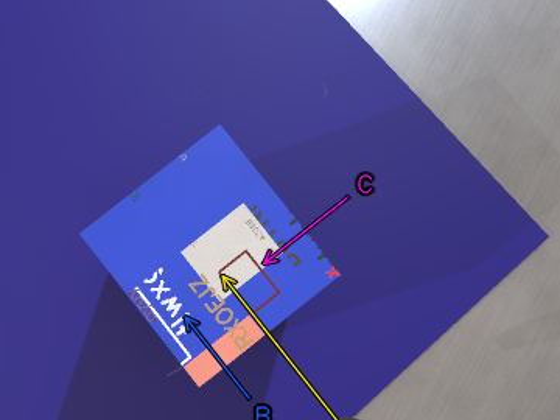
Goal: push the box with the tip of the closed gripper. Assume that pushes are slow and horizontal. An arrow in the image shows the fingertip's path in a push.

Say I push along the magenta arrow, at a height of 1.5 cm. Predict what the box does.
It slides, and turns clockwise by about 10° (seen from above).
